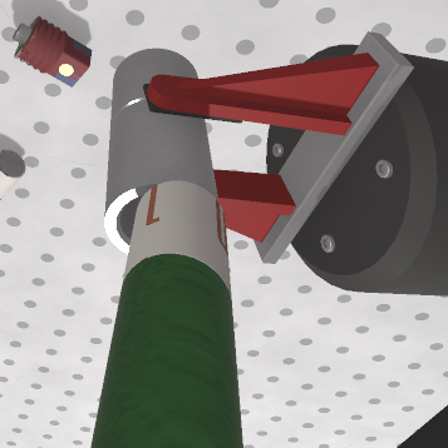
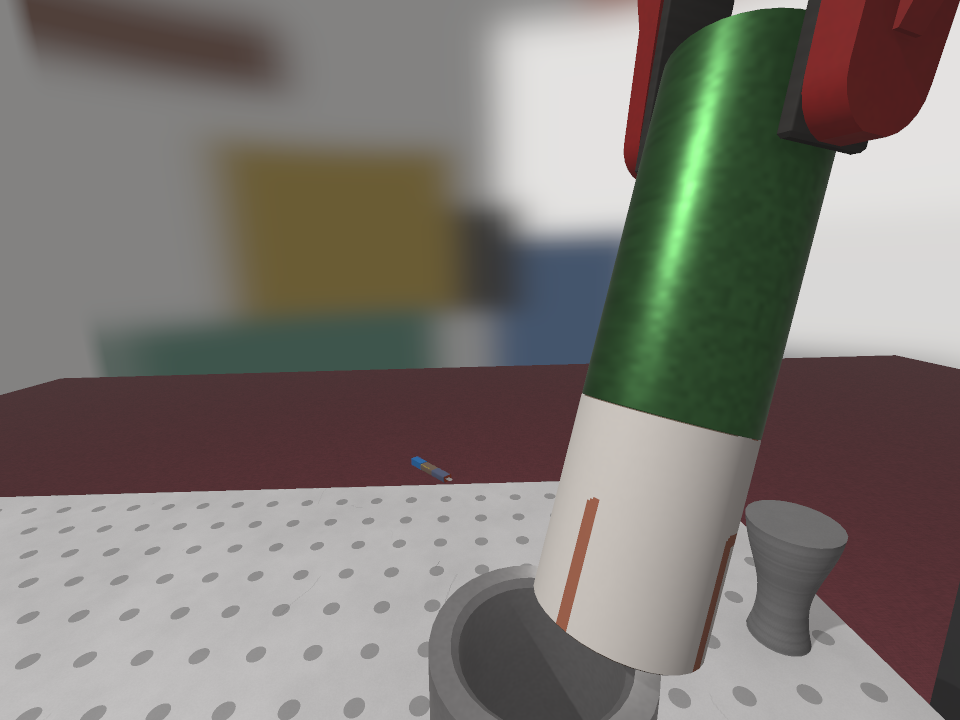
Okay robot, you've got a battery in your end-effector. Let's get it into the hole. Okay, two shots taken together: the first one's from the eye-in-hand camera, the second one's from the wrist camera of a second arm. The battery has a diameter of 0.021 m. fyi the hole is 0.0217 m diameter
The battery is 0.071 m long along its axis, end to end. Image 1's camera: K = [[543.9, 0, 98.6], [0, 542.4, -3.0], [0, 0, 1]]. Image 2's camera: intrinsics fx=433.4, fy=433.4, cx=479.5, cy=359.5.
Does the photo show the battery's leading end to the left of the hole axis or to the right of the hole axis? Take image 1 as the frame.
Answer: Right
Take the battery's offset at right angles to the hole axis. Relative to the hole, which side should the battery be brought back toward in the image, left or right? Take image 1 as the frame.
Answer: Left
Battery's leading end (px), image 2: (613, 614)
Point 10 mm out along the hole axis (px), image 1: (164, 261)
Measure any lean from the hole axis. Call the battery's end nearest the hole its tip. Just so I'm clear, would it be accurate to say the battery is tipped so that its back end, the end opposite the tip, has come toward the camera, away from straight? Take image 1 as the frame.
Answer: Yes
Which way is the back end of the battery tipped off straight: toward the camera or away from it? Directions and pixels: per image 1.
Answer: The back end is tipped toward the camera.
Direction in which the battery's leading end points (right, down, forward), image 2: [-0.24, 0.97, 0.01]
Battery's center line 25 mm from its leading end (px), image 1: (175, 297)
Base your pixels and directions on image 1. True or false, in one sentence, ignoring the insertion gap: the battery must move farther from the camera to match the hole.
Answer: True, it must move farther from the camera.
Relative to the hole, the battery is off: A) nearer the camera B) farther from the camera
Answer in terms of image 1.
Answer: A
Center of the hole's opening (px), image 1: (162, 225)
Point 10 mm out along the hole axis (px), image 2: (542, 574)
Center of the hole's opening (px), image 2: (540, 640)
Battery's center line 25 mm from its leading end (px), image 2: (662, 423)
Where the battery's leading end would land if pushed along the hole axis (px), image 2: (611, 647)
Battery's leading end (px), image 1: (180, 220)
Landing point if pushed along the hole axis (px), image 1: (178, 203)
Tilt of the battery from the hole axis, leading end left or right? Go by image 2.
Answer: Left
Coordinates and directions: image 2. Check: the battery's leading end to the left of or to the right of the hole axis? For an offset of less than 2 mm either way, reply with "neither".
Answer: Right
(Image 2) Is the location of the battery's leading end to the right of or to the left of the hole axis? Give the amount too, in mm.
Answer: 9 mm right
